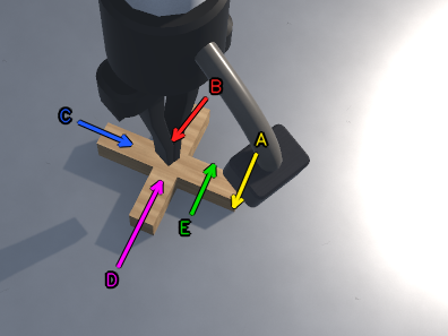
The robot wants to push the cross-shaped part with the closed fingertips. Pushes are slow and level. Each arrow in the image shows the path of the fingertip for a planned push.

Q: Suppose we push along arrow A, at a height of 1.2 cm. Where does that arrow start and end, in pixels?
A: From (256, 154) to (234, 206)

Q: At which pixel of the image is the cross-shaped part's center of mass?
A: (170, 166)

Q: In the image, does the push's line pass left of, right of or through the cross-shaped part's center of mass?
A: Right of it

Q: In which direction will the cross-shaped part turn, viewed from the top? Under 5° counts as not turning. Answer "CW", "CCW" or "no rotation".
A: CW
